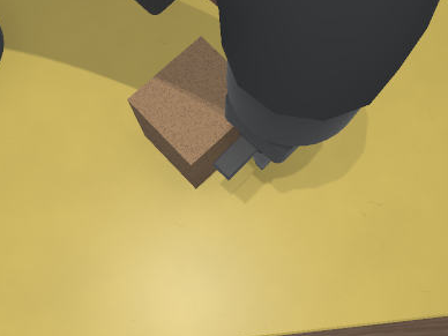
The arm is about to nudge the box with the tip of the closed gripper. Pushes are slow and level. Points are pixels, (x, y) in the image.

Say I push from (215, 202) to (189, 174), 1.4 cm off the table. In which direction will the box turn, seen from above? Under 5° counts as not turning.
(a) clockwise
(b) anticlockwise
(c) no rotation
a
